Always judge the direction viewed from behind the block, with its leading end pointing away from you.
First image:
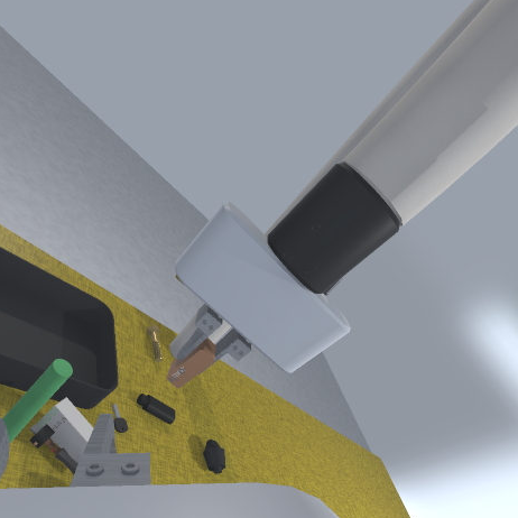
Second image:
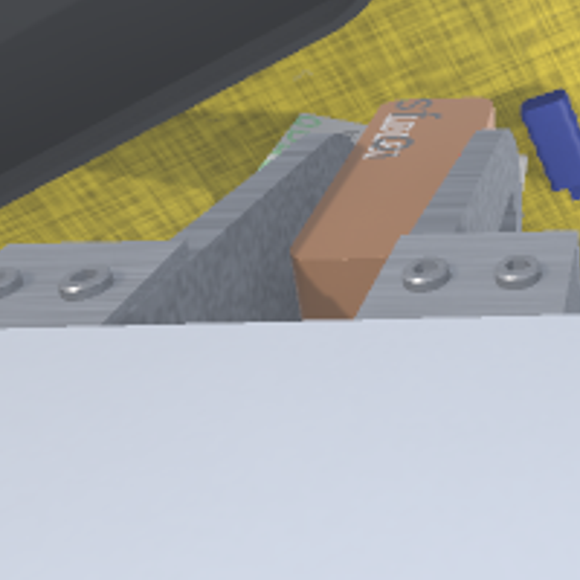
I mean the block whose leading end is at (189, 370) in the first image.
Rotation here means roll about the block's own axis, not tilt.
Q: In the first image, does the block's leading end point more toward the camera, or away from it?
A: Toward
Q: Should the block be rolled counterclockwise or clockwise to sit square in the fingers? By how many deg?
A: Clockwise, 4 degrees
